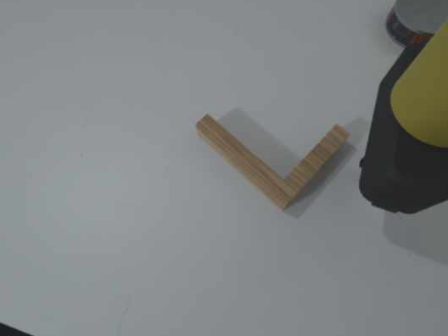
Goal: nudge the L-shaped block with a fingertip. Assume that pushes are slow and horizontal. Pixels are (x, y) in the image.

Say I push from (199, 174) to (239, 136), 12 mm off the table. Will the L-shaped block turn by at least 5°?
Yes.
